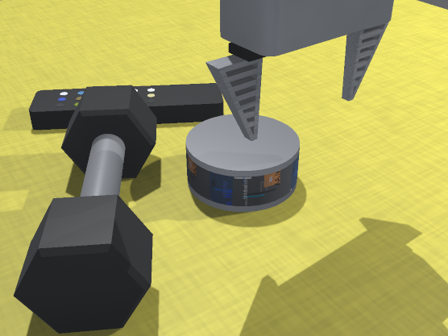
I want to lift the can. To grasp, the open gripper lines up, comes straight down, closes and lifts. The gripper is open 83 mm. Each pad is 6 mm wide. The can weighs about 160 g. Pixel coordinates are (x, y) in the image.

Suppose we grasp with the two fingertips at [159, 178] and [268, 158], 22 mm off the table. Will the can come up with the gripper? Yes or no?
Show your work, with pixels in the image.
Way in: a finger hits the can at [267, 141].
Answer: No
